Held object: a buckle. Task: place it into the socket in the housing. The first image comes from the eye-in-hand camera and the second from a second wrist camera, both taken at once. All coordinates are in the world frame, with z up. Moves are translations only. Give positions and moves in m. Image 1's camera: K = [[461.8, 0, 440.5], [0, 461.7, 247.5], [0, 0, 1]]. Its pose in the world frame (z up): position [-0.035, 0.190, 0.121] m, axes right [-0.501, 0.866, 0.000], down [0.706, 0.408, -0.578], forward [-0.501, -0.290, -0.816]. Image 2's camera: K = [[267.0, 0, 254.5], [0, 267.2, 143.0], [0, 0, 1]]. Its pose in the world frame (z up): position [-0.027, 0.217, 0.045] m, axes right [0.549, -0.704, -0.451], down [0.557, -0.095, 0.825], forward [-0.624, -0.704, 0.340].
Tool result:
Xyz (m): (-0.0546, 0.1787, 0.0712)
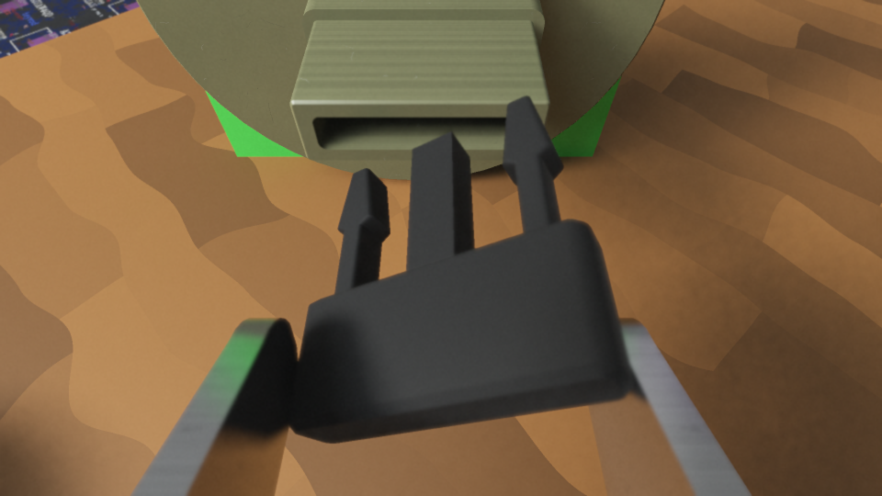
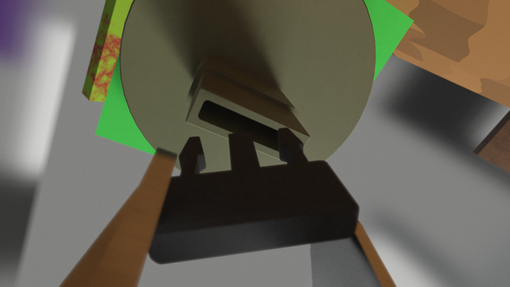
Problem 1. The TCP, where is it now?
(-0.0546, 0.1787, 0.0712)

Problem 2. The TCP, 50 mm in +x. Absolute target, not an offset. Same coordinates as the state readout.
(-0.0046, 0.1787, 0.0712)
